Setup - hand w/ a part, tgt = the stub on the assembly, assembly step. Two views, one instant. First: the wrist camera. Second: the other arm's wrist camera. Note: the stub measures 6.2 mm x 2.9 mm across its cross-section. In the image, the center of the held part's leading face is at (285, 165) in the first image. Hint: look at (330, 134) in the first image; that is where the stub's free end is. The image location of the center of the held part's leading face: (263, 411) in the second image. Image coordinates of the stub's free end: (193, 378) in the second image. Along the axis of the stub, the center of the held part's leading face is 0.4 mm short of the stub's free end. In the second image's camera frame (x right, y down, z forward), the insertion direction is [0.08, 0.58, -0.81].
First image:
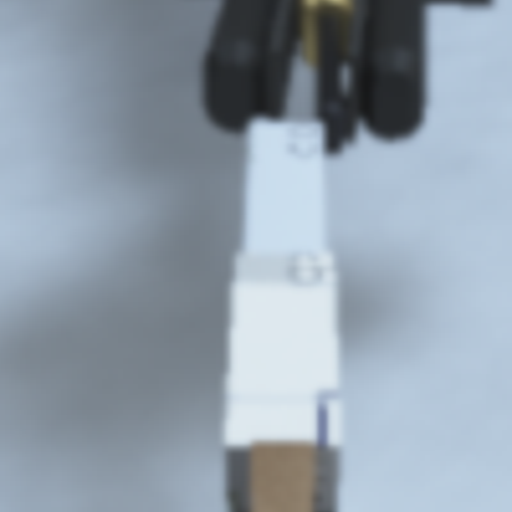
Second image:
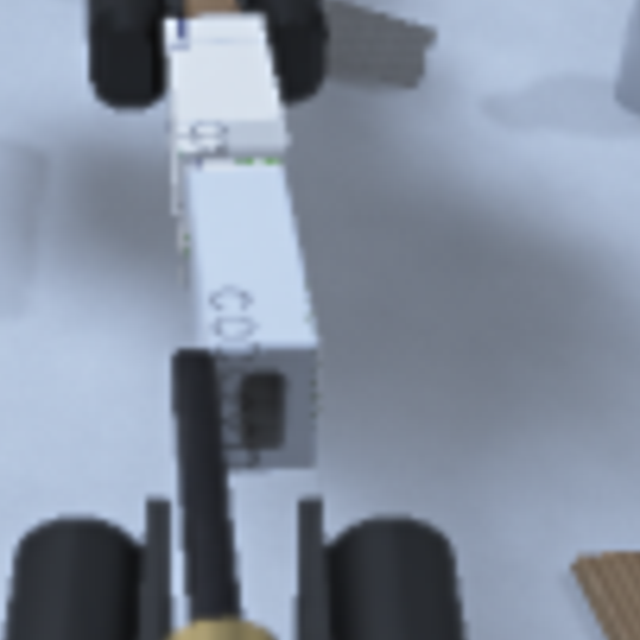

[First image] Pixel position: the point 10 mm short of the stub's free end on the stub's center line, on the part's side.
(333, 182)

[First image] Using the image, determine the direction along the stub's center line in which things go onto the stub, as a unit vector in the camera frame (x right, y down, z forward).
[-0.01, -0.58, 0.82]

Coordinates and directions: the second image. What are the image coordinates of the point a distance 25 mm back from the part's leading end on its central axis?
(234, 216)

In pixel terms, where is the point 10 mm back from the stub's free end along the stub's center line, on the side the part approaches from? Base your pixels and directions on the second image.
(185, 286)

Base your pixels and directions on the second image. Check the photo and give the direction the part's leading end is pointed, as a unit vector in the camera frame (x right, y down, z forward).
[0.08, 0.54, -0.84]

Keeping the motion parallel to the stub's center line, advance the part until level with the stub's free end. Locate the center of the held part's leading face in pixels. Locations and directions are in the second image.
(264, 415)

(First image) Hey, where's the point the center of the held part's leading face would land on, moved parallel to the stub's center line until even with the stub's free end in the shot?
(285, 163)

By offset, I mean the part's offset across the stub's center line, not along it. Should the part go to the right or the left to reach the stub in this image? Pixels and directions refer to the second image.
The left

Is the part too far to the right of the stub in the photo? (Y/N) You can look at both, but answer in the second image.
Y

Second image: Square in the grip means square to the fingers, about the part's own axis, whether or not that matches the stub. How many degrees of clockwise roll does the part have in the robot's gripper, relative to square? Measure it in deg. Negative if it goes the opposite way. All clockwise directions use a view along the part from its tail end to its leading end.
0

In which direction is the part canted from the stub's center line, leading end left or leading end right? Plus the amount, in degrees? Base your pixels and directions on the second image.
0 degrees

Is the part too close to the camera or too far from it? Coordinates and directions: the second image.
Too far

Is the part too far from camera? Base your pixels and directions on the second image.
Yes

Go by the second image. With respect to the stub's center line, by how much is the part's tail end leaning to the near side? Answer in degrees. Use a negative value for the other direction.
-3

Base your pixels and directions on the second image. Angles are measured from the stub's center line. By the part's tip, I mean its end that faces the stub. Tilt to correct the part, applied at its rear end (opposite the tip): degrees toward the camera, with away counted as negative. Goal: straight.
3°
